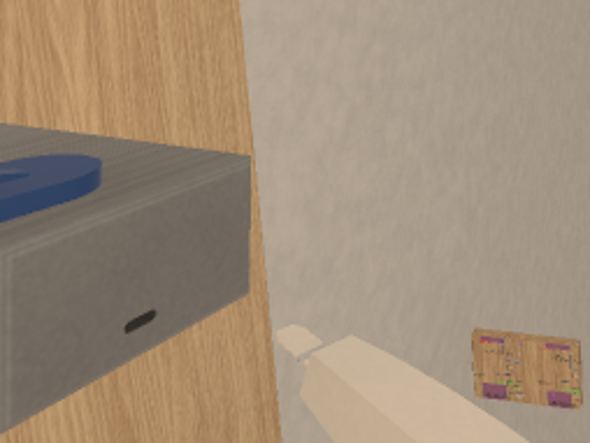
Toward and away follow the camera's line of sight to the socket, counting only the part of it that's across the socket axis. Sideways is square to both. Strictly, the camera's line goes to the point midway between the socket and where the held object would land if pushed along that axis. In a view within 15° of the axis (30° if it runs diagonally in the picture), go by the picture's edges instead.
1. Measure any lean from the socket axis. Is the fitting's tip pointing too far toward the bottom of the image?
No

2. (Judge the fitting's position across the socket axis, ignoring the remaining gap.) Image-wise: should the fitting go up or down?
Down

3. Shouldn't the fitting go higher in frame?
No

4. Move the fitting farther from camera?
Yes

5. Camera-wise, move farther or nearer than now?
Farther

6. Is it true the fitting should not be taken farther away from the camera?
No
